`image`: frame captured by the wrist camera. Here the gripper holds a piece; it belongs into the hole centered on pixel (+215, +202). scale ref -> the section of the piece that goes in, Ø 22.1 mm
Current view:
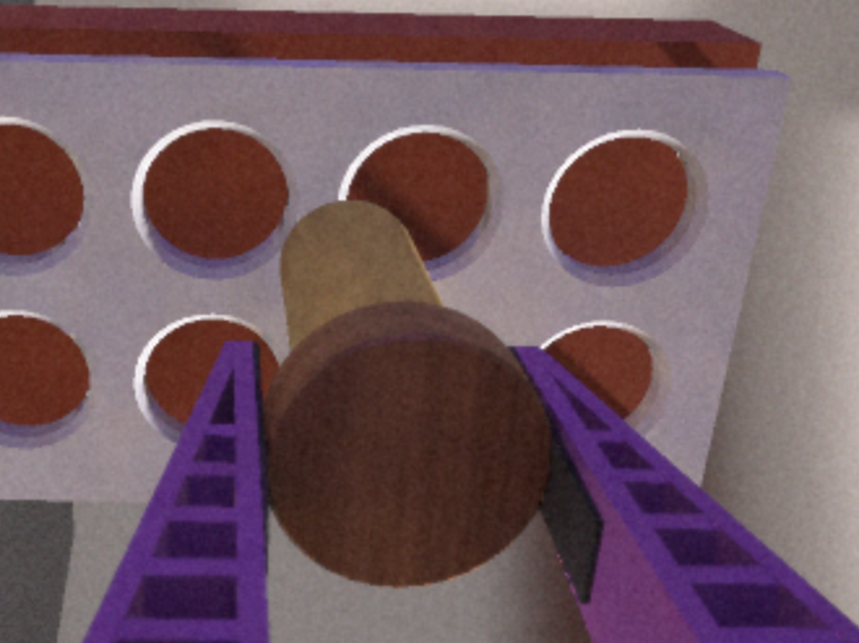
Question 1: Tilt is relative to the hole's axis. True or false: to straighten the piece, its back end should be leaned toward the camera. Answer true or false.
false

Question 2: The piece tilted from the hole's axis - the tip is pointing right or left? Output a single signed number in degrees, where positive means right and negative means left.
0

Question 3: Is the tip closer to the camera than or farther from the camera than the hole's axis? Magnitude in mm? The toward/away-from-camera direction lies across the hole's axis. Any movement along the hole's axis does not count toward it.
8.0 mm farther

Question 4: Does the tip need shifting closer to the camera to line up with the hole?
Yes

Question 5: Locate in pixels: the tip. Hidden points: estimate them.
x=346, y=261

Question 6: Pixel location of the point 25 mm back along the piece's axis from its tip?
x=363, y=319

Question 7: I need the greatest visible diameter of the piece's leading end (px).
113

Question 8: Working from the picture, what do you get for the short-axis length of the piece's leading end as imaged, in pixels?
105

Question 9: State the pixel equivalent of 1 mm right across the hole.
5.8

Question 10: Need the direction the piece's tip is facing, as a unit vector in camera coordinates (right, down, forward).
[-0.01, -0.37, 0.93]

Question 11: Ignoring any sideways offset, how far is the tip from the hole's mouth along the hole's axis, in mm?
14.4 mm

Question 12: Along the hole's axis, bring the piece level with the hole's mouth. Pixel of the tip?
x=338, y=231

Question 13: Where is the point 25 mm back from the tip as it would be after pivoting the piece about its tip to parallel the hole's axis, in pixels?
x=363, y=326

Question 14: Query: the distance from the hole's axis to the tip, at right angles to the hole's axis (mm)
22.3
